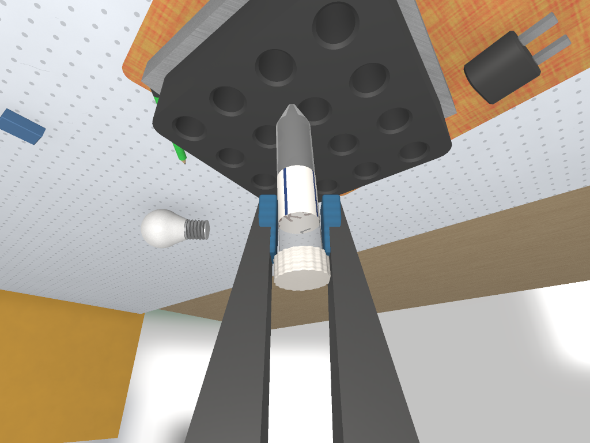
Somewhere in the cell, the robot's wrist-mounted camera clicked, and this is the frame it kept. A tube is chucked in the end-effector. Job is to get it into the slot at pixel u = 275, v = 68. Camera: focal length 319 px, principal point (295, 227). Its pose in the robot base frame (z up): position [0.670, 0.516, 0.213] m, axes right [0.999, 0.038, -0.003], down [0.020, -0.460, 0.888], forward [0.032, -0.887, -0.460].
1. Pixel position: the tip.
(291, 107)
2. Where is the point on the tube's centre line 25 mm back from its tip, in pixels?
(294, 149)
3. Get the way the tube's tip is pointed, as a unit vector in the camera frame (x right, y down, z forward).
[-0.05, -0.86, 0.50]
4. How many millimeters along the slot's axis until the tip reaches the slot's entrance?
38.1 mm
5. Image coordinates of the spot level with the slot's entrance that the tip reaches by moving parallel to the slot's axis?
(292, 51)
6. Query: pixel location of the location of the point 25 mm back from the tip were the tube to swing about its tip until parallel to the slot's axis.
(291, 151)
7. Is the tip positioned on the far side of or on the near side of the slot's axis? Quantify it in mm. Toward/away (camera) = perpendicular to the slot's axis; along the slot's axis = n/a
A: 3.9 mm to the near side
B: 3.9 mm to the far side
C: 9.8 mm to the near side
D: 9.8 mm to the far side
C
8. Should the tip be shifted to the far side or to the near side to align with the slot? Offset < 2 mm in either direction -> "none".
Far side
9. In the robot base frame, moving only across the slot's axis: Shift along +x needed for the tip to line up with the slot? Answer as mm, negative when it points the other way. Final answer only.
-8.3
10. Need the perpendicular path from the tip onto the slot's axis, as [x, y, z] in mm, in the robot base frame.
[-8.3, -9.7, 0.0]
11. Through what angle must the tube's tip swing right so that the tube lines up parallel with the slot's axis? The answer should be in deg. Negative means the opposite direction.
3
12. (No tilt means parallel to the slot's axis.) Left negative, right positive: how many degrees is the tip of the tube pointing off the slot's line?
-3°
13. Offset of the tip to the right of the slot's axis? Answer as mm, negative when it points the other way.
8.1
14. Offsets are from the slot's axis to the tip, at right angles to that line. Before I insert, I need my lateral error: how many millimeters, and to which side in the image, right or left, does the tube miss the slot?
8.1 mm, right
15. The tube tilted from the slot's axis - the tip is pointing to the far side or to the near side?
Far side
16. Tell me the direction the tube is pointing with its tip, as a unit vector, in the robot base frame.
[-0.05, -0.05, -1.00]
